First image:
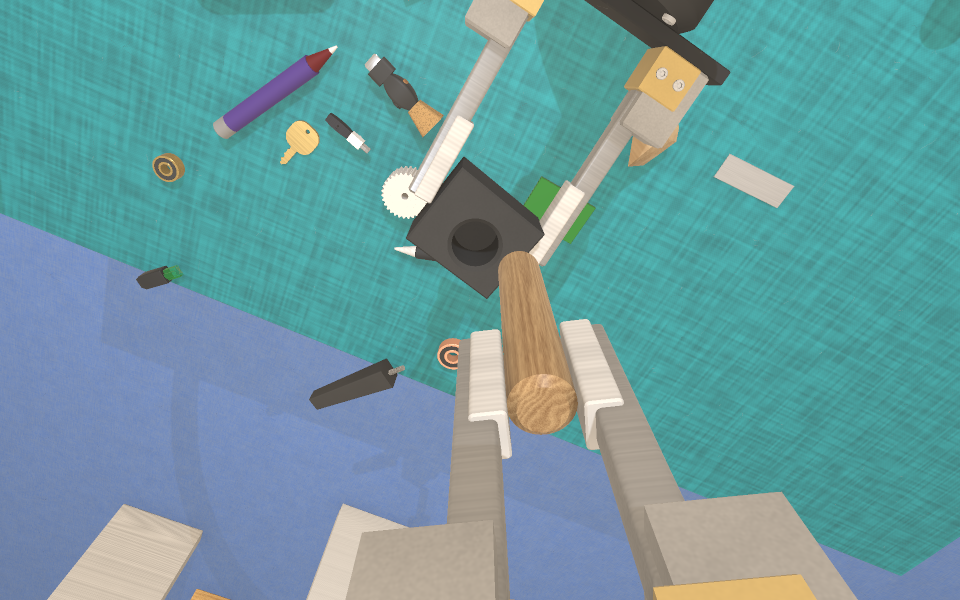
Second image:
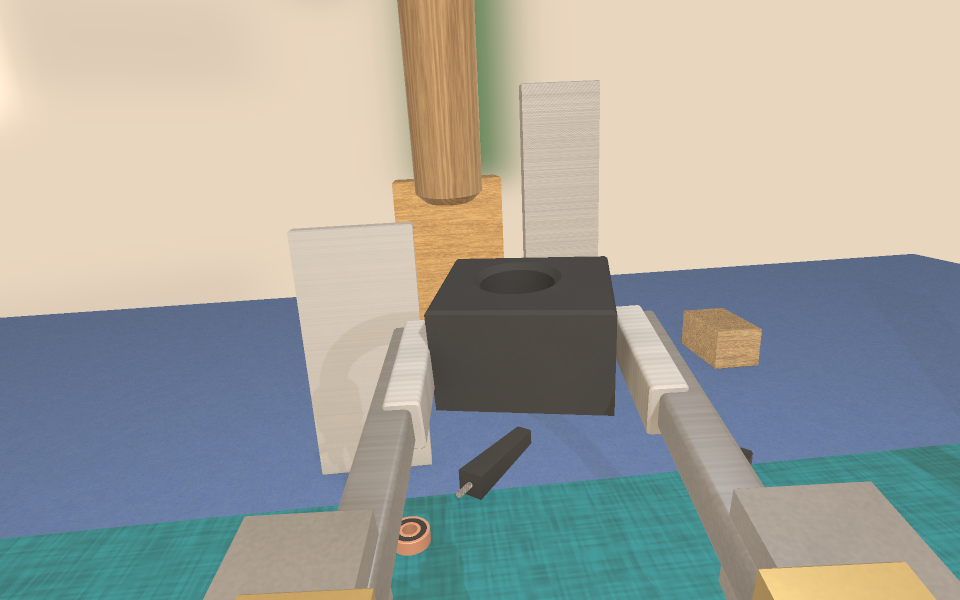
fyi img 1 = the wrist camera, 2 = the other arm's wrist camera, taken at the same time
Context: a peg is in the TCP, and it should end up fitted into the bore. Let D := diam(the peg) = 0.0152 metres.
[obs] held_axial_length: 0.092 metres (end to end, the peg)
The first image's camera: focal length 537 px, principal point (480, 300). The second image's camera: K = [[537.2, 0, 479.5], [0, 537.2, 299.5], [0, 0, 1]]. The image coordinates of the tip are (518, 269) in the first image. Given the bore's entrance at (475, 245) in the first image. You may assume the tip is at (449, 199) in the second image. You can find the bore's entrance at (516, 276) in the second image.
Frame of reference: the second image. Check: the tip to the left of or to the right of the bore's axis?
Left
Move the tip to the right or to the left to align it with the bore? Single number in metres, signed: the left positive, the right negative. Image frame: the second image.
-0.015
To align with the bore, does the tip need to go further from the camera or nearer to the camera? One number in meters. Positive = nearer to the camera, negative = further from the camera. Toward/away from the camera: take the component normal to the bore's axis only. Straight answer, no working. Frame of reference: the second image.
-0.007
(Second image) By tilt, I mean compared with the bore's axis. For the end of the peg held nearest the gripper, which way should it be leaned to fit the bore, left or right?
left
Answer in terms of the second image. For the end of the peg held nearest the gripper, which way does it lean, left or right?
right
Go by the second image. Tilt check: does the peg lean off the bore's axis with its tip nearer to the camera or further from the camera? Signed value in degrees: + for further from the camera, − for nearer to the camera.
1
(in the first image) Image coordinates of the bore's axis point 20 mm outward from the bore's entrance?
(474, 262)
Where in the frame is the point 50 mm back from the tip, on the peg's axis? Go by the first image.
(528, 326)
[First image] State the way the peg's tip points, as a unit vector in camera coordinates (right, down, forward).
[0.01, -0.37, 0.93]
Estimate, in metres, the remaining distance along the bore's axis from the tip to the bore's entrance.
0.023 m
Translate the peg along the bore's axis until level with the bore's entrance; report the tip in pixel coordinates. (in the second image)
(458, 290)
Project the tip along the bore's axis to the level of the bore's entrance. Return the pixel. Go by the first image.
(514, 249)
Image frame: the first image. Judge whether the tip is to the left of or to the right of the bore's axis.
Right
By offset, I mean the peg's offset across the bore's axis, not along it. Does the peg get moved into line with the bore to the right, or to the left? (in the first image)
left
